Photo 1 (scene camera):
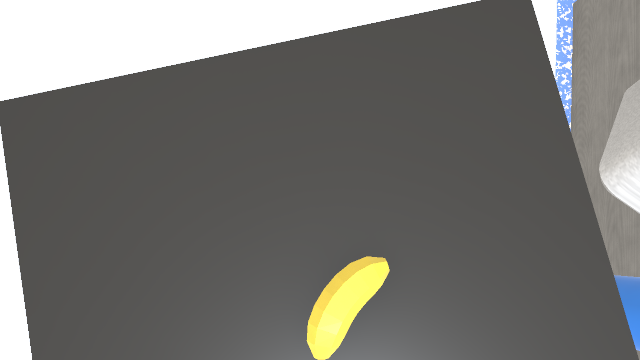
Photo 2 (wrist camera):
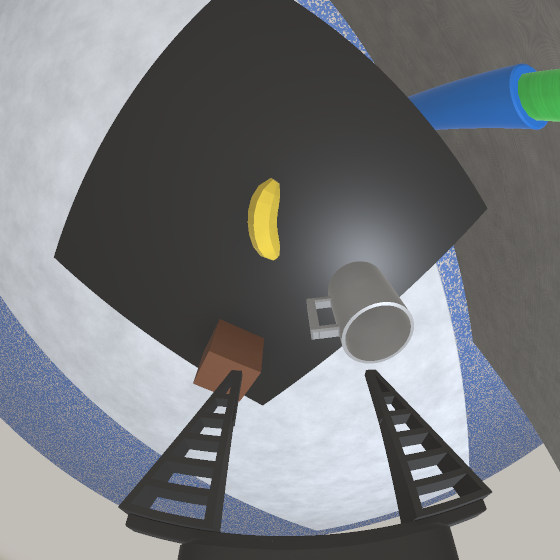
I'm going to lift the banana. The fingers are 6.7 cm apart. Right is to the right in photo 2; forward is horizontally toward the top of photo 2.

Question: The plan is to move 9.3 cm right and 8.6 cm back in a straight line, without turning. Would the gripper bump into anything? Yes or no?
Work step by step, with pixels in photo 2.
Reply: Path of the gripper's tip: [304, 374] to [413, 440]
Height above the table: 18.9 cm to 18.9 cm
Nothing is in the way.
Answer: No
